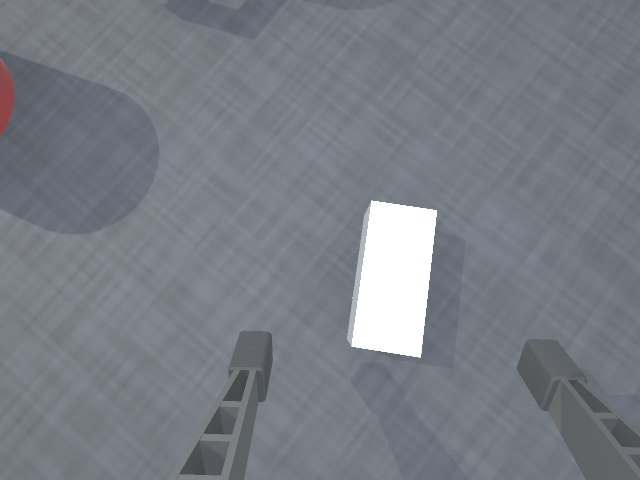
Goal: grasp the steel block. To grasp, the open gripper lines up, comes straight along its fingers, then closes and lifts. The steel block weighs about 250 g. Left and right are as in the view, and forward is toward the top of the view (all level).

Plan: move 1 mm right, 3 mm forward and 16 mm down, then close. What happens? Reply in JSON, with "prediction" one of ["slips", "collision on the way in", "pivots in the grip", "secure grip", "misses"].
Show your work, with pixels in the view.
Open fingertips: (281, 332) and (497, 338)
Their height above the table: 34 mm
Way in: clear.
Between the pads: nothing. They close 7 mm short of it.
Answer: {"prediction": "misses"}

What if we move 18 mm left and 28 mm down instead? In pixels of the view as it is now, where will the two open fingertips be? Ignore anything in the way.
(232, 337) and (428, 342)

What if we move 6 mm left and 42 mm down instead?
(271, 333) and (450, 338)

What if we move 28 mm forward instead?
(273, 251) and (511, 257)

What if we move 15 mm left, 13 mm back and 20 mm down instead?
(233, 379) and (446, 386)

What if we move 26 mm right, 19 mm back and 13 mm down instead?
(361, 404) and (588, 411)

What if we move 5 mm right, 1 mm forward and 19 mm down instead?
(295, 337) and (505, 343)
